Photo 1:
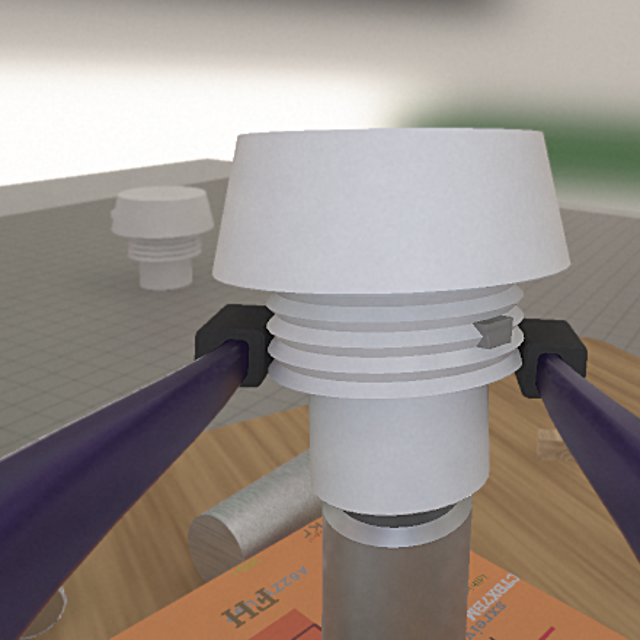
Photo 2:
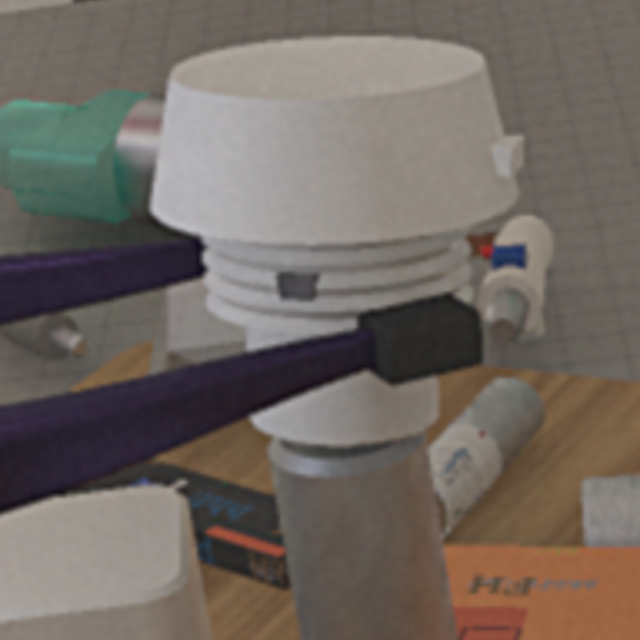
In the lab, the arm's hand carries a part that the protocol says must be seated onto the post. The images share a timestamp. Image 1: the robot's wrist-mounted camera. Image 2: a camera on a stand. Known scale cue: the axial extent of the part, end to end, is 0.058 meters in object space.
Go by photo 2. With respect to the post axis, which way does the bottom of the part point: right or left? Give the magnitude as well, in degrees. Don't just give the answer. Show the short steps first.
Bottom at [344, 415]
50 mm back along its center line: [328, 113]
If it were straight, that would be at [296, 125]
The difference has a component of 33.9 px right
At about 6.39 px/mm, that's 33.9 / 6.39 = 5.3 mm
Its back end leans asin(5.3 / 50) = 6° that way, so its bottom points left
=> 6° left

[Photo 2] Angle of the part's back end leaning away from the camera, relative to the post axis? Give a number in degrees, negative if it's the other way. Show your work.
If it were straight, the part would be seen about 66° from end-on
It's seen about 72° from end-on
Its back end leans 72 - 66 = 6° farther from the camera, so its bottom points closer to the camera
=> 6
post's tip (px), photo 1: [398, 488]
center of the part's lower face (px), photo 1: [401, 474]
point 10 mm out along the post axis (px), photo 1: [400, 434]
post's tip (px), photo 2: [344, 429]
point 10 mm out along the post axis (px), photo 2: [335, 373]
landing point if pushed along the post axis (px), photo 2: [347, 430]
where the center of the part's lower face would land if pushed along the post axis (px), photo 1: [401, 487]

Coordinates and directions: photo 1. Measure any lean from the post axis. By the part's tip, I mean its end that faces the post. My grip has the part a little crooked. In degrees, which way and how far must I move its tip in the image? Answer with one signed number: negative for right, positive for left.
3°

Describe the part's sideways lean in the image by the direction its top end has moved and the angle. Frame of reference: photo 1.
Left, 3°

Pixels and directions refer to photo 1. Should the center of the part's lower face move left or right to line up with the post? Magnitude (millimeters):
0.4 mm left

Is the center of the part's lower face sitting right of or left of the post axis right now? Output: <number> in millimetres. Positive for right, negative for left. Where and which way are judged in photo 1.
0.4
